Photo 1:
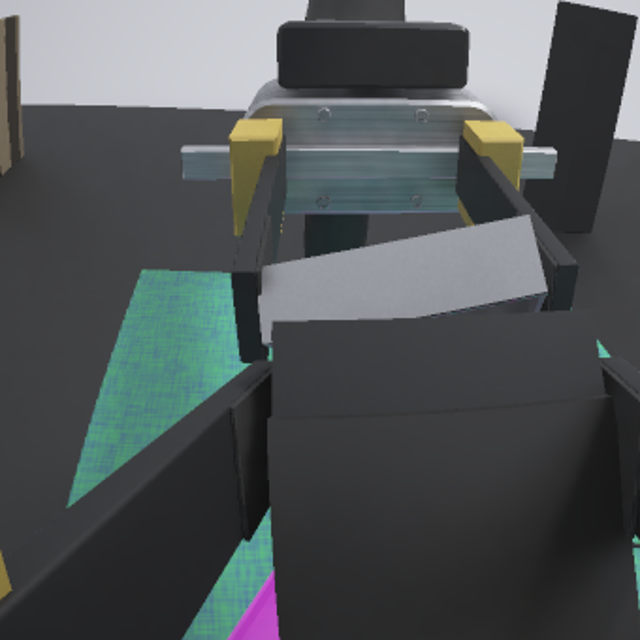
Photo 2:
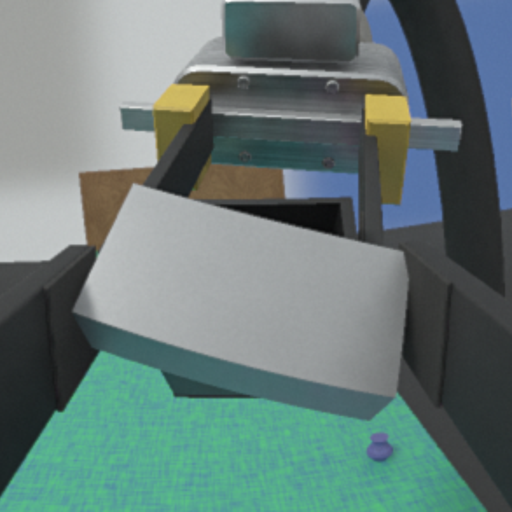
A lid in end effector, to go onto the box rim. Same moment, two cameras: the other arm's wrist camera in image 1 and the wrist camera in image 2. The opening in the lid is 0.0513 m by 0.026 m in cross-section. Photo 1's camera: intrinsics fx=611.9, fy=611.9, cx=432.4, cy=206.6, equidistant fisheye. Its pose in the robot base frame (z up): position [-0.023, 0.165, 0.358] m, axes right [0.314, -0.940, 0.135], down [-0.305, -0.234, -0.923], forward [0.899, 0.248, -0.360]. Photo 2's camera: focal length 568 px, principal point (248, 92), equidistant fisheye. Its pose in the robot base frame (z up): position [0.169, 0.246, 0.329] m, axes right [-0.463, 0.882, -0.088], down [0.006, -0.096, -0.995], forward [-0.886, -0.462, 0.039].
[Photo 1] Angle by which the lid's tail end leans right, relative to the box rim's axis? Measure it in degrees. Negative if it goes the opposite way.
-5
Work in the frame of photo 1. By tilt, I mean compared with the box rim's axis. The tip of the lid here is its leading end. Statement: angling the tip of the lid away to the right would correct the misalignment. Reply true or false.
false
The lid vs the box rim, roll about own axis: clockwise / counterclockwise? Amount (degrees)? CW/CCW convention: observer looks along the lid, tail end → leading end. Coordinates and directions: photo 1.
clockwise, 15°
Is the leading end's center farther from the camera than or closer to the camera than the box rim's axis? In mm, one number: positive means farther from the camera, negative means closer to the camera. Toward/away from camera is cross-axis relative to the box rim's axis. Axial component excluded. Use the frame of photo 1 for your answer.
19.9
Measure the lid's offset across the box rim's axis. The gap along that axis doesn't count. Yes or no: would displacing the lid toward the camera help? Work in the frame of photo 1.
Yes
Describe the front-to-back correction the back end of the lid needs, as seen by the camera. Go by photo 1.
Leaning away from the camera
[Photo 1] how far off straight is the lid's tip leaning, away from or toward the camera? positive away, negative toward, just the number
+5°
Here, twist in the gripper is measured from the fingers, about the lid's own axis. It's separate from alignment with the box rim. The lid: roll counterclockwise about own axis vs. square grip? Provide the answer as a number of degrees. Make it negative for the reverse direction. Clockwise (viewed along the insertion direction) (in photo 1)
-15
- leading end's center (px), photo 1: (411, 333)
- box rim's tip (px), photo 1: (427, 338)
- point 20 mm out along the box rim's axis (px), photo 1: (418, 231)
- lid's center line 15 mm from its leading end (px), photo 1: (400, 264)
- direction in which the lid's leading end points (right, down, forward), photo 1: [0.17, 0.92, -0.36]
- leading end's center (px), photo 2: (244, 322)
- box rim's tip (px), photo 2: (245, 246)
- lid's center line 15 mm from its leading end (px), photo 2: (252, 287)
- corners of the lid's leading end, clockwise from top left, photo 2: (137, 227), (387, 291), (368, 421), (85, 345)
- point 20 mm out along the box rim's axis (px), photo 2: (244, 198)
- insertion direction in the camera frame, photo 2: [0.00, 0.68, 0.73]
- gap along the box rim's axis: 6.2 mm
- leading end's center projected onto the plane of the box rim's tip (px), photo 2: (244, 332)
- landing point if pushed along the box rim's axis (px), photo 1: (414, 363)
